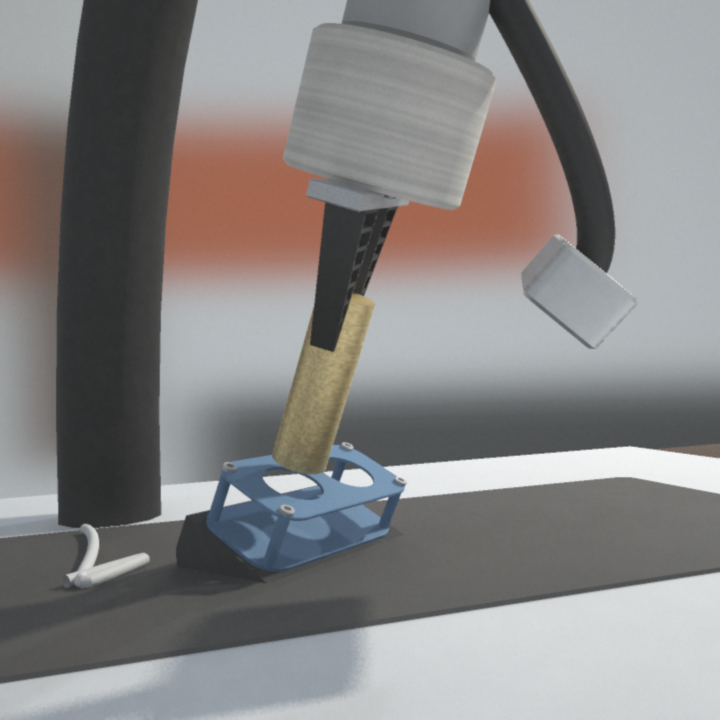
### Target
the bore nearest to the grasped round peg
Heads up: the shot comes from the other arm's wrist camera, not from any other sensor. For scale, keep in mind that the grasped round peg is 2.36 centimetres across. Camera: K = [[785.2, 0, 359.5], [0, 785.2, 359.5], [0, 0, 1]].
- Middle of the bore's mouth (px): (293, 482)
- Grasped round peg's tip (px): (299, 461)
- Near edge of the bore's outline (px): (288, 496)
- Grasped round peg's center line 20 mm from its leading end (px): (311, 418)
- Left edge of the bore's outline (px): (263, 472)
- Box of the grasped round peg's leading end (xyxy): [272, 448, 325, 474]
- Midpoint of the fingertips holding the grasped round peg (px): (329, 341)
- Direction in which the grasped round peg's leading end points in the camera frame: [-0.28, 0.93, 0.25]
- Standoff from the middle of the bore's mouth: 8 mm
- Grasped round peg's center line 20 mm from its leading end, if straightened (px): (313, 419)
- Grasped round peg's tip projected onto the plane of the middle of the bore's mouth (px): (293, 476)
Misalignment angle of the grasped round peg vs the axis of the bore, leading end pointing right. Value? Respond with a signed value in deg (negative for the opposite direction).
3
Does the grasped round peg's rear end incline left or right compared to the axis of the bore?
Left
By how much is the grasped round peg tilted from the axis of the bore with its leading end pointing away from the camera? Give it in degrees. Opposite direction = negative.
-1
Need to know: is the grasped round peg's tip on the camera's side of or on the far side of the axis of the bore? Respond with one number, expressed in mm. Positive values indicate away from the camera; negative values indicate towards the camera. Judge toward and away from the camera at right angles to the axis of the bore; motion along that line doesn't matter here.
6
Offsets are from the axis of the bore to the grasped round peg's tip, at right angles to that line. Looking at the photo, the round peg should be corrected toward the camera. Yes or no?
Yes
